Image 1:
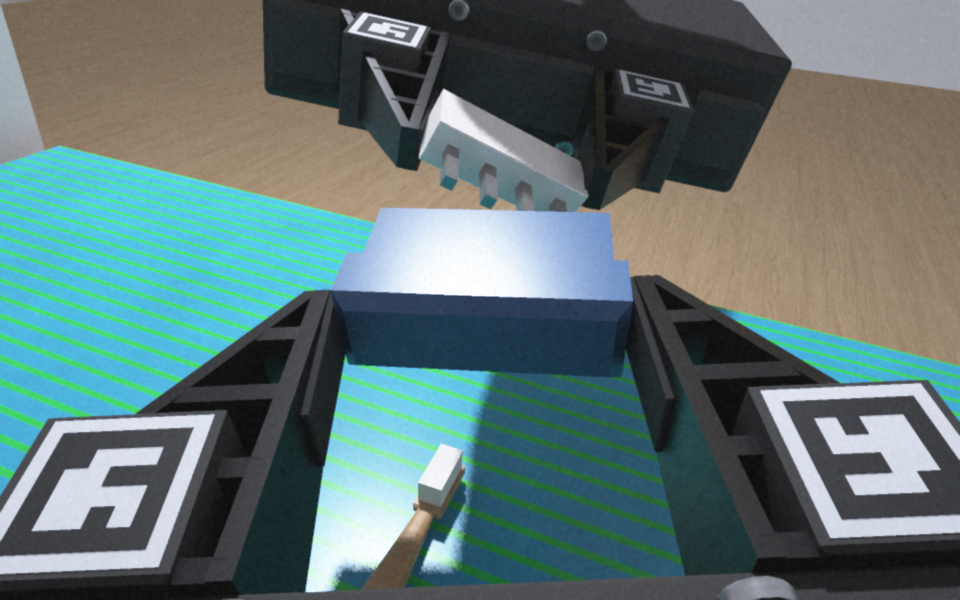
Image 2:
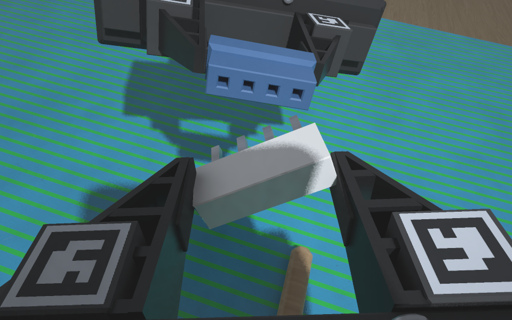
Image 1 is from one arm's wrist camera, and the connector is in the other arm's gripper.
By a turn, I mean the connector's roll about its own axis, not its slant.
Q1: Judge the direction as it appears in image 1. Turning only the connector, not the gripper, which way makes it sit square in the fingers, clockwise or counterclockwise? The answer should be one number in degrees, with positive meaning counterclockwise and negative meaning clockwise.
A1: 19

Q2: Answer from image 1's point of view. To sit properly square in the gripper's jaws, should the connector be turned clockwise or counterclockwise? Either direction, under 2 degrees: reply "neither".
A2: counterclockwise
